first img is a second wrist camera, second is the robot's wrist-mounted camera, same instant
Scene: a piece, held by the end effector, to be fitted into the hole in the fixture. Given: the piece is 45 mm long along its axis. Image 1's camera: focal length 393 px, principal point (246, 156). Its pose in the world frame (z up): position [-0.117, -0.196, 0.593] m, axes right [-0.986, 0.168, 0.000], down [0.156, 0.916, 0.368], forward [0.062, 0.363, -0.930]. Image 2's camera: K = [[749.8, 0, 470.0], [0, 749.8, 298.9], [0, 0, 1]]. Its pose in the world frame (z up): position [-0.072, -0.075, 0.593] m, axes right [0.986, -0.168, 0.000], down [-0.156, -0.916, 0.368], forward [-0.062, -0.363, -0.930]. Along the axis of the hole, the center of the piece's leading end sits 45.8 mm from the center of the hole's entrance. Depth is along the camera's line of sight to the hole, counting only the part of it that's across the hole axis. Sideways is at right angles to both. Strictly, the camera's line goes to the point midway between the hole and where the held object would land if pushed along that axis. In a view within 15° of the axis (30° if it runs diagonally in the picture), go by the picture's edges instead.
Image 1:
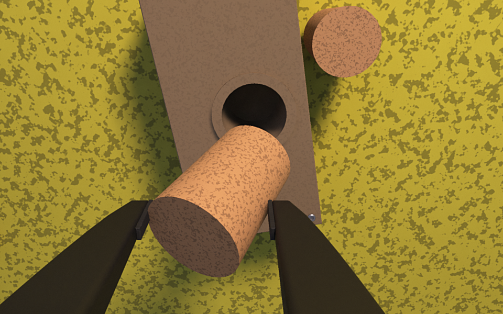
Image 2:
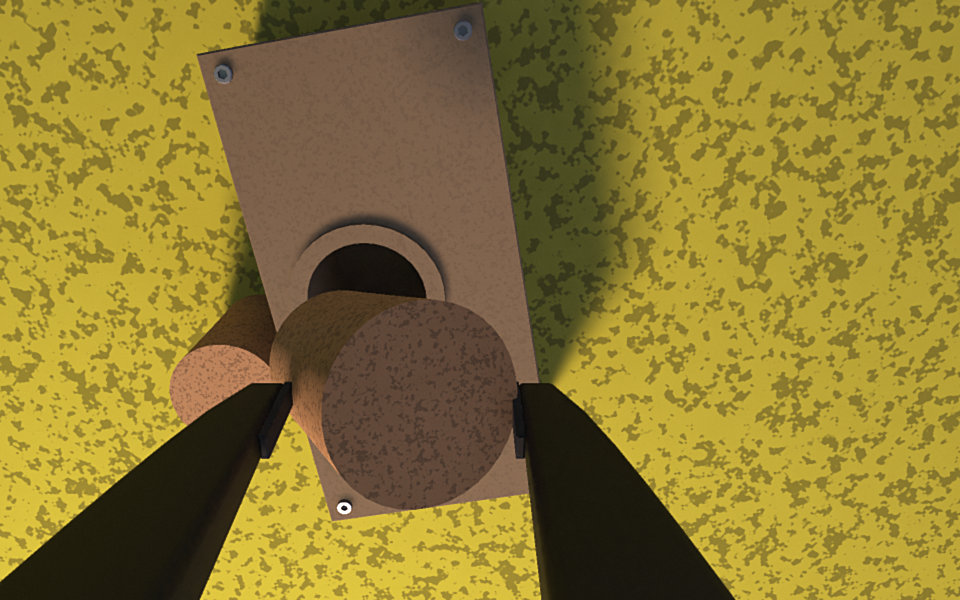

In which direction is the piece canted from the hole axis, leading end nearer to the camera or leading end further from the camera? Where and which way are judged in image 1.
Nearer
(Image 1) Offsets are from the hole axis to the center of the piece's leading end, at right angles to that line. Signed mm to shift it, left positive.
-0.9 mm
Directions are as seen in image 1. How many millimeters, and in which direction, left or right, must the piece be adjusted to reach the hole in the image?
0.9 mm, right
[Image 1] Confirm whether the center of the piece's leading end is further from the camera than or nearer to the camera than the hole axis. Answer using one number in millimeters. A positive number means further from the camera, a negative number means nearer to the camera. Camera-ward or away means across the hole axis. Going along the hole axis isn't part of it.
4.3
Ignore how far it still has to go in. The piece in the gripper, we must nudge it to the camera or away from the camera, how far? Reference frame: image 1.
To the camera, 4.3 mm.
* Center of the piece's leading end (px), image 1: (254, 158)
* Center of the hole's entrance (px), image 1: (254, 115)
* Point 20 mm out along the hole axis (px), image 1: (254, 128)
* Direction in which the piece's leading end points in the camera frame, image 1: [0.45, -0.55, 0.70]
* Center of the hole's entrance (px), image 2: (367, 300)
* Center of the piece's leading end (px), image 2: (341, 361)
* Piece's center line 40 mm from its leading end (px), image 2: (414, 399)
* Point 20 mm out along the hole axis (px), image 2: (356, 330)
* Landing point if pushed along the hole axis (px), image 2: (368, 284)
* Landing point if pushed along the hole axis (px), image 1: (252, 124)
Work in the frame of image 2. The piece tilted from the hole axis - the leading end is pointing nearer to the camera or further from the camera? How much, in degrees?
Further, 24.7 degrees
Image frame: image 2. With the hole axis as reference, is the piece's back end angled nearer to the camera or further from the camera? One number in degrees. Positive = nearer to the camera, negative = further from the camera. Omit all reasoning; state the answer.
24.7
